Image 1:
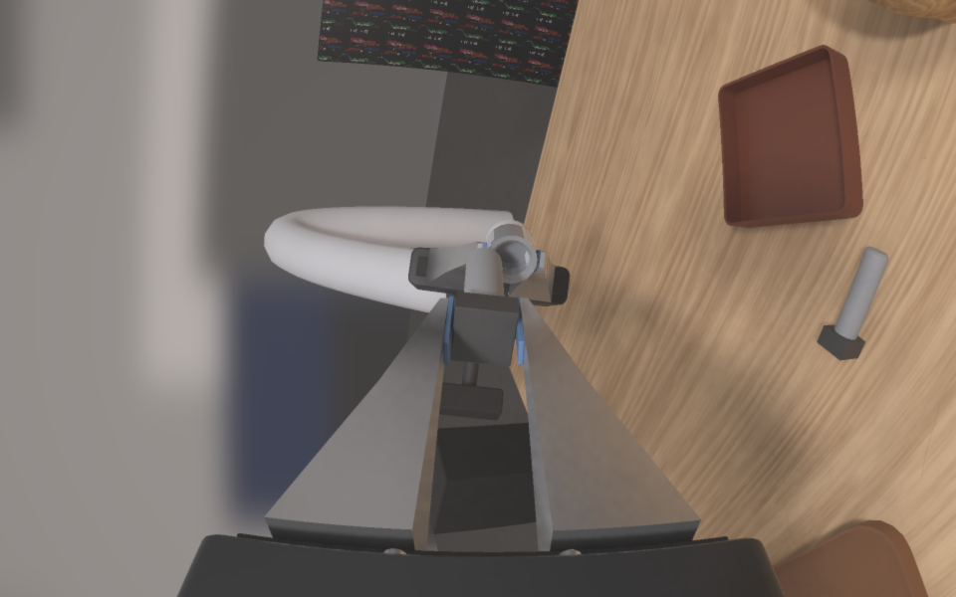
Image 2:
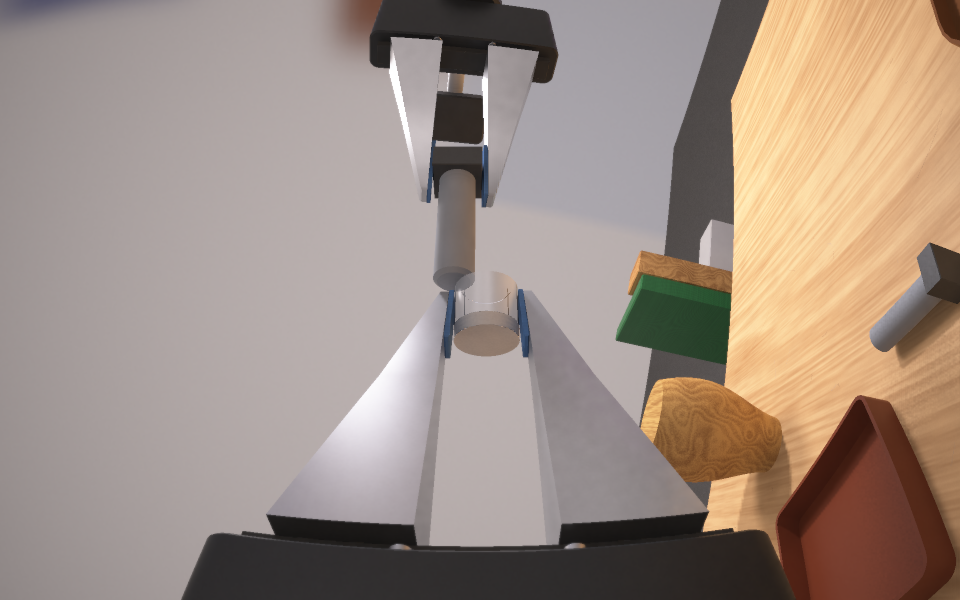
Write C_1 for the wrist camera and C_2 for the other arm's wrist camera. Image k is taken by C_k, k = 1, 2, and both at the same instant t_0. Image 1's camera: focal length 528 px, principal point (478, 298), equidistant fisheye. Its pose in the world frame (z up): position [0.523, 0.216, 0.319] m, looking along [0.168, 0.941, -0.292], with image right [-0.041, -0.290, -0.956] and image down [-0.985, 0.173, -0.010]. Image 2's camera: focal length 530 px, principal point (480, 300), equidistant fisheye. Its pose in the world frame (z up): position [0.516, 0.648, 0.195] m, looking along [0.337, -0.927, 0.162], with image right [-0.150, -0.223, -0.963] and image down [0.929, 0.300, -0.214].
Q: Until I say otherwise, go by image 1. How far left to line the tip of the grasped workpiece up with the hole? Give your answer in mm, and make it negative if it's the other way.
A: -13
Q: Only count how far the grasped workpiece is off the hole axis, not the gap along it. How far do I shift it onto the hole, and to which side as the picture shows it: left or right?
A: 13 mm to the right
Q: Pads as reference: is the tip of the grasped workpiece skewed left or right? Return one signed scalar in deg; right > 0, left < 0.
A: 0
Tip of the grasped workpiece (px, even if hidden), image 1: (484, 262)
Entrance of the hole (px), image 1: (511, 260)
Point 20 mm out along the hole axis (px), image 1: (513, 276)
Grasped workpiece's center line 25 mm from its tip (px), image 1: (483, 284)
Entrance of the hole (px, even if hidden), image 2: (486, 289)
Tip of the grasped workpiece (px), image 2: (453, 282)
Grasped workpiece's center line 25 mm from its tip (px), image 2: (455, 234)
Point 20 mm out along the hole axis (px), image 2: (485, 250)
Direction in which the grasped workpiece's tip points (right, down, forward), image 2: [0.00, 0.84, -0.55]
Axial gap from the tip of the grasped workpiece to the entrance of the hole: 2 mm
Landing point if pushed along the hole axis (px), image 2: (453, 285)
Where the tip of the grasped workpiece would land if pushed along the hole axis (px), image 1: (484, 261)
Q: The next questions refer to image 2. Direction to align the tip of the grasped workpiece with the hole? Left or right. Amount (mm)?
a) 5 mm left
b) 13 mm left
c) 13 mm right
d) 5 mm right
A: c
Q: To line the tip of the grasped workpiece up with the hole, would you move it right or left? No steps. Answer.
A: Right
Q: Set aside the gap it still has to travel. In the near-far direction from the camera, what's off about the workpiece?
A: It's too near the camera.
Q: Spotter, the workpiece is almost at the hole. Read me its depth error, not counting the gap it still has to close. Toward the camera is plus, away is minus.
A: +2 mm
